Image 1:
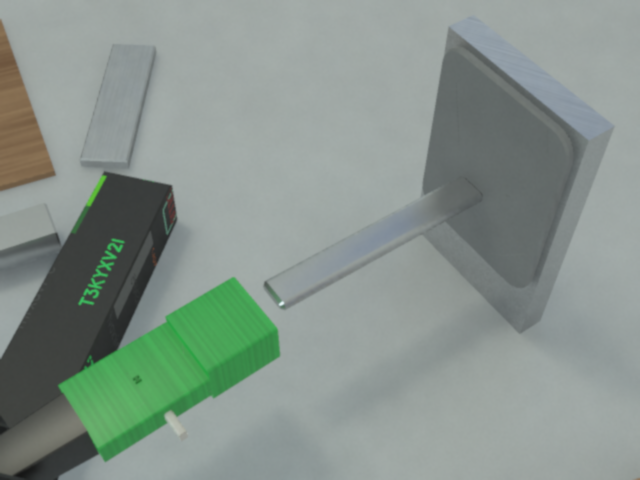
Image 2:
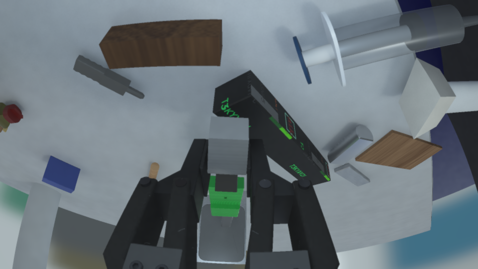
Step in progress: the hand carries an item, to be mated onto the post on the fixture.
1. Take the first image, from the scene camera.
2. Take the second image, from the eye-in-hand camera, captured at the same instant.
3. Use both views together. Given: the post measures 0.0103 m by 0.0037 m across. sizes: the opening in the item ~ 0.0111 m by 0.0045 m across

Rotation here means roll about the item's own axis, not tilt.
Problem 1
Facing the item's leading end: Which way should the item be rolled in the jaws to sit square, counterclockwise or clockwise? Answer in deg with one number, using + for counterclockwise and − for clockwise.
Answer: -0.1

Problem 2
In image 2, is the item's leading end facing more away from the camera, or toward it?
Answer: Away
